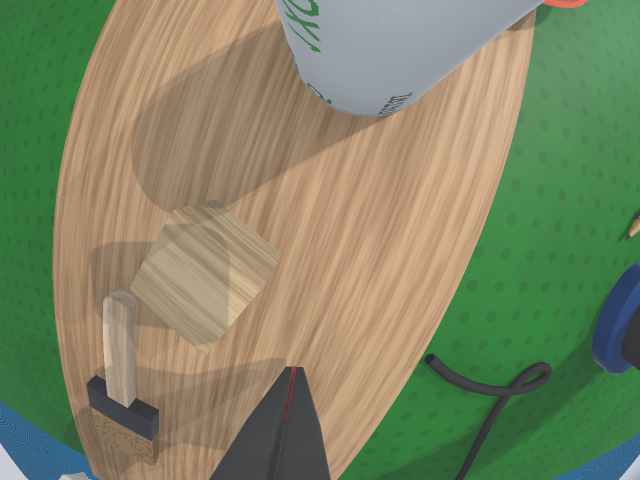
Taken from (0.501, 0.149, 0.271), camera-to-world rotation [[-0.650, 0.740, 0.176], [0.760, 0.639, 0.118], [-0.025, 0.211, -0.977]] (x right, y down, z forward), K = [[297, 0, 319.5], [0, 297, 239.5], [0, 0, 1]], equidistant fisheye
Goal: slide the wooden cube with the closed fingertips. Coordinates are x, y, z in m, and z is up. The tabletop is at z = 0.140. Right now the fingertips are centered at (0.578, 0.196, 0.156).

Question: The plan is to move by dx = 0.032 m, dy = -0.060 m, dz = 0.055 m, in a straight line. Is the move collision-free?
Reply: Yes.

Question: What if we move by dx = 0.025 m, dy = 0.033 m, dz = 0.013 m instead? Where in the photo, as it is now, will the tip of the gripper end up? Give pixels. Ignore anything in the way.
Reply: (312, 443)
